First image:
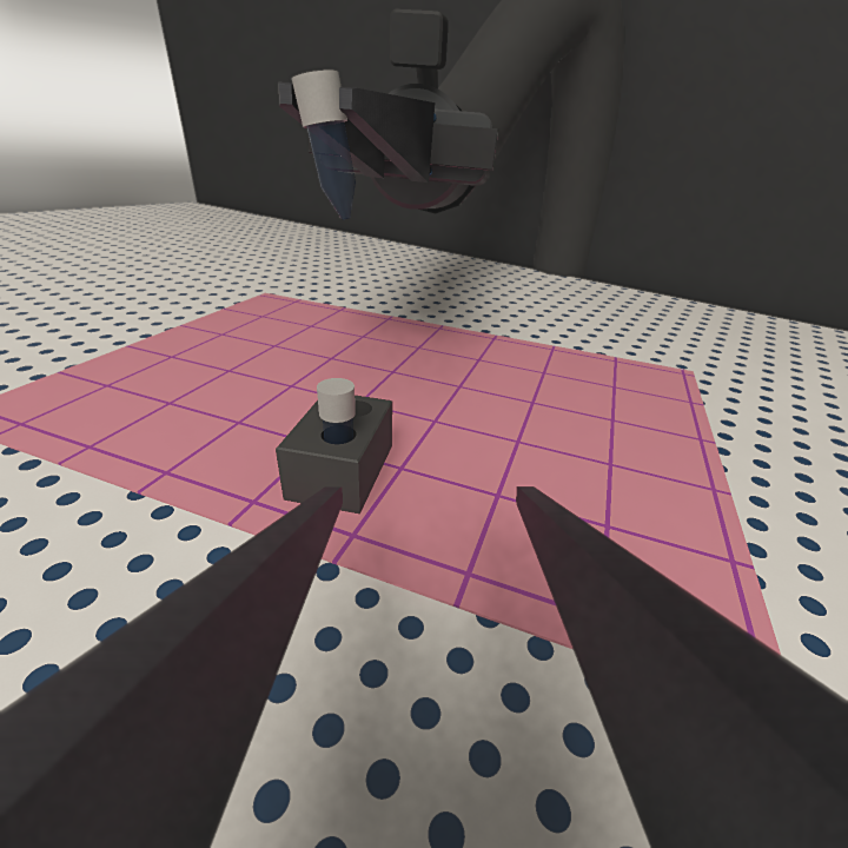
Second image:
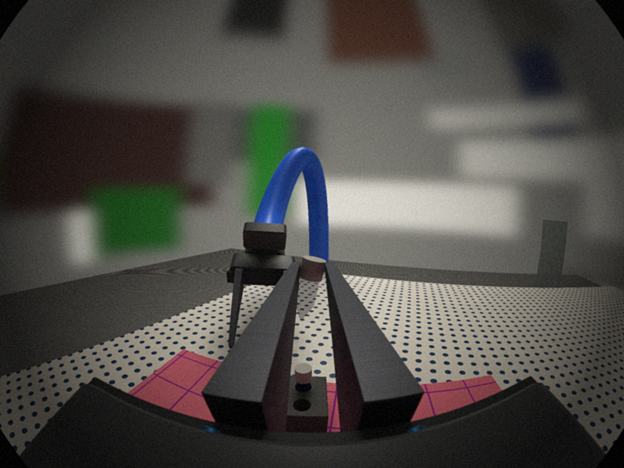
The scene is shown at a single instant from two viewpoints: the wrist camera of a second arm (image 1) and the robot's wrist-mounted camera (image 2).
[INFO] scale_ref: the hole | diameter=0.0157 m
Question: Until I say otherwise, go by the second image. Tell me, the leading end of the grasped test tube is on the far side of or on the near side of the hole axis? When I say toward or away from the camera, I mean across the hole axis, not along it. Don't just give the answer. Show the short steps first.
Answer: The second image: leading end at (301, 317), hole at (301, 404)
The first image: leading end at (345, 218), hole at (356, 408)
Let g be the gap along the axis, d the offset away from the second image's camera, and s the offset to the right in the second image
s ≈ 0.0 mm
In the second image it looks 60.8 mm out along the axis: 0.66 g + 0.75 d = 60.8
In the first image it looks 72.5 mm out along the axis: 0.86 g - 0.48 d + 0.14 s = 72.5
Solving: g = 86.9 mm, d = 4.6 mm
Answer: Far side
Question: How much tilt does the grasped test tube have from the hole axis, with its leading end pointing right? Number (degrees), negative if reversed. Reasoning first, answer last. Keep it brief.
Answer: Leading end at (301, 317)
30 mm back along its center line: (310, 278)
If it were straight, that would be at (301, 277)
The difference has a component of 8.8 px right
At about 1.51 px/mm, that's 8.8 / 1.51 = 5.8 mm
Its upper end leans asin(5.8 / 30) = 11° that way, so its leading end points left
Answer: -11
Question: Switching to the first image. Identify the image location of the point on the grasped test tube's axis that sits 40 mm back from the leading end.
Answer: (318, 88)
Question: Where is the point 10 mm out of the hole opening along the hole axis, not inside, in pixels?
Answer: (355, 390)
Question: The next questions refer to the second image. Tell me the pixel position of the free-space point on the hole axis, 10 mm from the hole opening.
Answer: (301, 397)
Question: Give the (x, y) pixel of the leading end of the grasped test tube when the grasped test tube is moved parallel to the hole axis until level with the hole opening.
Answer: (301, 400)
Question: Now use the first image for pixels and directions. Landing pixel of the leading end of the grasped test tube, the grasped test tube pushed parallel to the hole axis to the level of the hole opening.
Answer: (353, 413)
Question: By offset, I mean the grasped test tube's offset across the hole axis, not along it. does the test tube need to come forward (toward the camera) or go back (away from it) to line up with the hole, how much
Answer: back, 4.9 mm
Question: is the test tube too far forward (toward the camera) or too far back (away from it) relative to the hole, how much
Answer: too far forward, 4.9 mm
